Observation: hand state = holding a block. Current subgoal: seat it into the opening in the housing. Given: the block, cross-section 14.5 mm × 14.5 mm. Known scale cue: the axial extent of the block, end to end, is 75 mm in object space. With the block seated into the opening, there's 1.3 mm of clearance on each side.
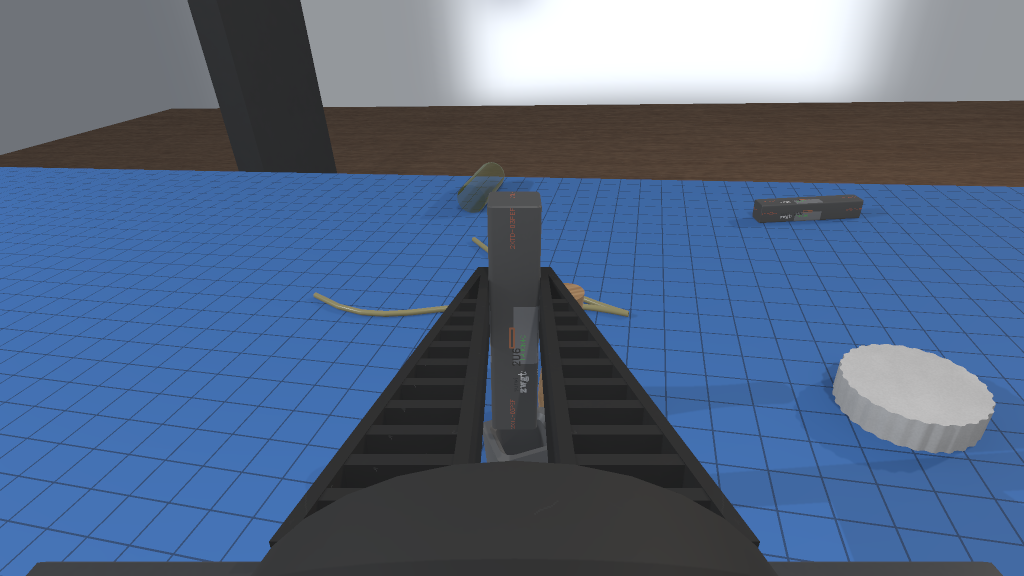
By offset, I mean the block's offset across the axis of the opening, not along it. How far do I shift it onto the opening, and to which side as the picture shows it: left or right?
2.4 mm to the right

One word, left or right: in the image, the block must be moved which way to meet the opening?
right

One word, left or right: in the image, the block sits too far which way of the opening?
left

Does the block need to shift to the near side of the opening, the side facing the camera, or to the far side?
far

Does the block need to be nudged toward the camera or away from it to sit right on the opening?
Away from it

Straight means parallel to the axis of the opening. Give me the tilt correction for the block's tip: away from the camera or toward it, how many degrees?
Toward the camera, 6.2°

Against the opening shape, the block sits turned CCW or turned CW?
CW

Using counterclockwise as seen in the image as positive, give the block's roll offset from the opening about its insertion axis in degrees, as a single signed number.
-18.0

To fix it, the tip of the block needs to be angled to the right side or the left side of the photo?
It needs to be angled to the right side.

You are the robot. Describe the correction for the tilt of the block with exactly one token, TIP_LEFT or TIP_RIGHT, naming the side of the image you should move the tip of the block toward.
TIP_RIGHT
